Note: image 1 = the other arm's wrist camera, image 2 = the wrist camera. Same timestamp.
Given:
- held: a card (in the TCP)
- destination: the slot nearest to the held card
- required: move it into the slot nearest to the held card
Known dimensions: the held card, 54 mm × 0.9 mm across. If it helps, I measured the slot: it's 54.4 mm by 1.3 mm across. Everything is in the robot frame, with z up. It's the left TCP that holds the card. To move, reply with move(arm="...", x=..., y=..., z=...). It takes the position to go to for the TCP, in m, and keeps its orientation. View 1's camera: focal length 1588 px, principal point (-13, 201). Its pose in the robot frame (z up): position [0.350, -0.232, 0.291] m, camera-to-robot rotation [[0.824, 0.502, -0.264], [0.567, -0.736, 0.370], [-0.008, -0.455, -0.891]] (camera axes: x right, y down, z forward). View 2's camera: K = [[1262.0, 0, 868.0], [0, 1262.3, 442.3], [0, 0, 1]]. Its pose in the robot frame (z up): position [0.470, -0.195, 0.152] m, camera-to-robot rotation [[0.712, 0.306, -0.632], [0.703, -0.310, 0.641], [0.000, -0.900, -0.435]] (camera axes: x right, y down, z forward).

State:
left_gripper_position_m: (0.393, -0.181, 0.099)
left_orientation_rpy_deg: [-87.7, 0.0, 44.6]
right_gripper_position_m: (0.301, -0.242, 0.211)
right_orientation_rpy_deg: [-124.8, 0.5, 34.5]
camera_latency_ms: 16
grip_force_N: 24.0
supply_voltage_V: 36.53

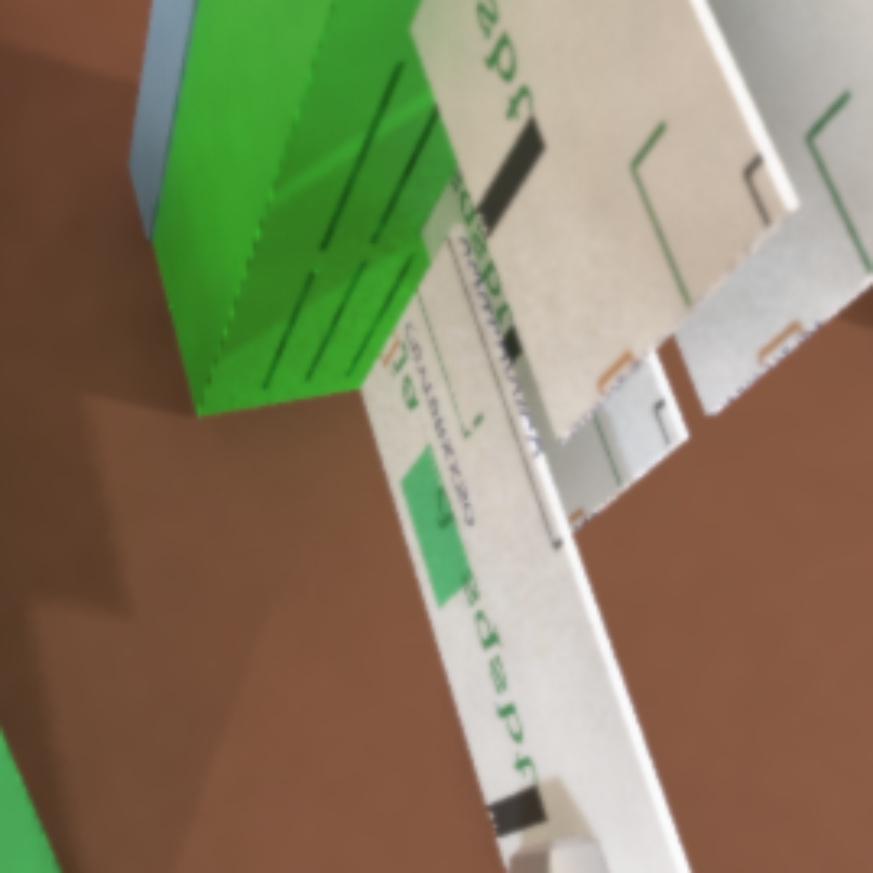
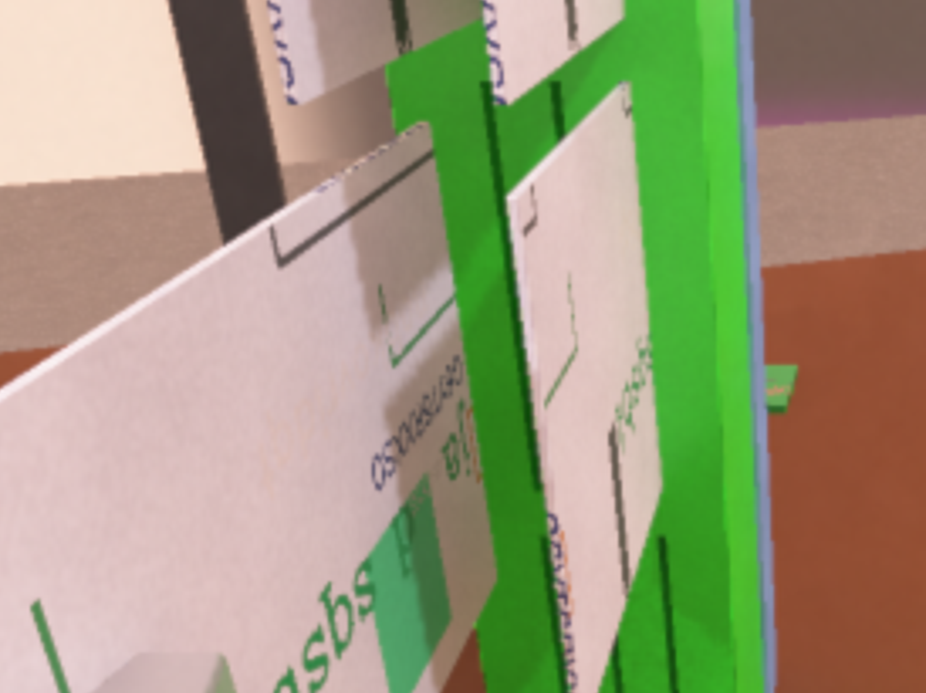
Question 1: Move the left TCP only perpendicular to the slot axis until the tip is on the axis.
move(arm="left", x=0.393, y=-0.181, z=0.099)
